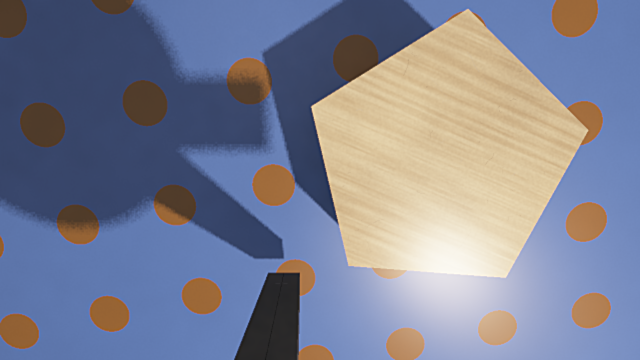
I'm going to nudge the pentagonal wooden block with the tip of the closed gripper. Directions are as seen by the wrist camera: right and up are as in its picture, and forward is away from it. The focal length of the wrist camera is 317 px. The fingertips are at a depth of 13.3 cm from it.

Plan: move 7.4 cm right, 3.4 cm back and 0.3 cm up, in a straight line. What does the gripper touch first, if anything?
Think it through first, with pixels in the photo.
Path of the gripper's tip: (284, 280) to (510, 303)
Height above the table: 1.5 cm to 4.8 cm
Nothing is in the way.
Answer: Nothing

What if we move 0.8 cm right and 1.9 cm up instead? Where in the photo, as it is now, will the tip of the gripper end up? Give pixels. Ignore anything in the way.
(303, 234)

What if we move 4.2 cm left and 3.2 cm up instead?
(184, 203)

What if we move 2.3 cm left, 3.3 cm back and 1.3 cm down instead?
(200, 353)
